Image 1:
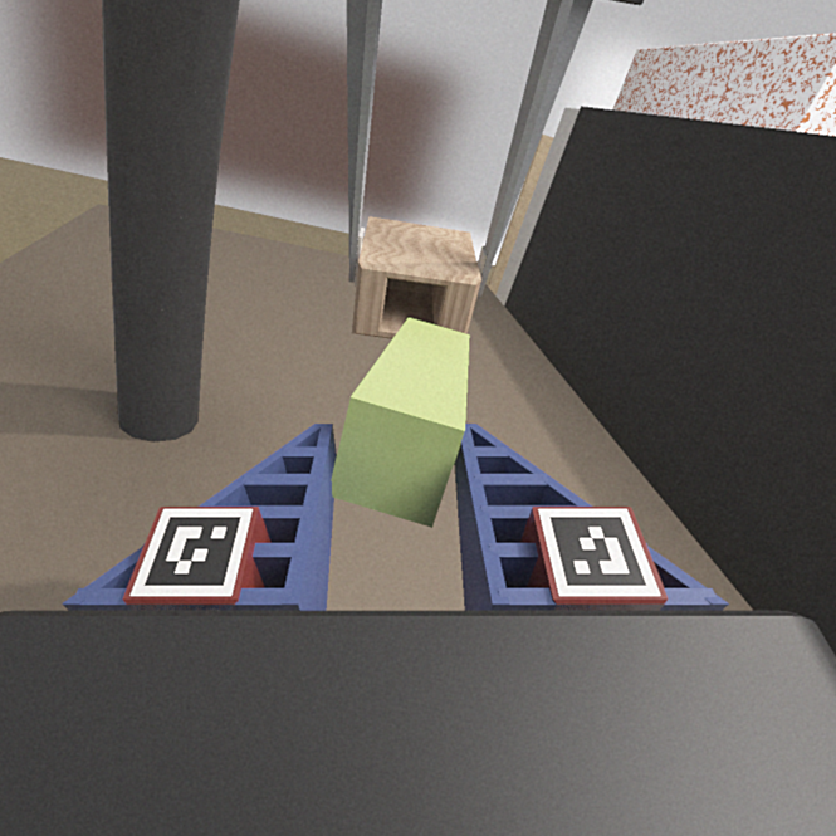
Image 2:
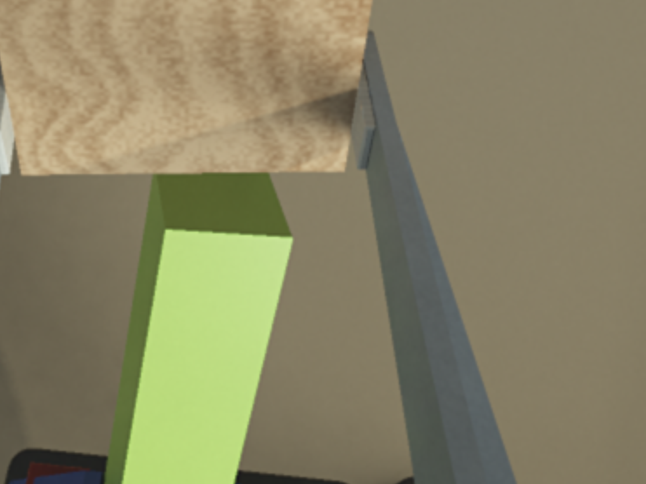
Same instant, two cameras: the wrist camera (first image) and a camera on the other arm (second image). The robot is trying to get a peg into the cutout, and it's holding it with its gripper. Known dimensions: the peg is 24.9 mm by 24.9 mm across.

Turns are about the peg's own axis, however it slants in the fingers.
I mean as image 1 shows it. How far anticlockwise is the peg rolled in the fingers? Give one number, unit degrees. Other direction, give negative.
-14
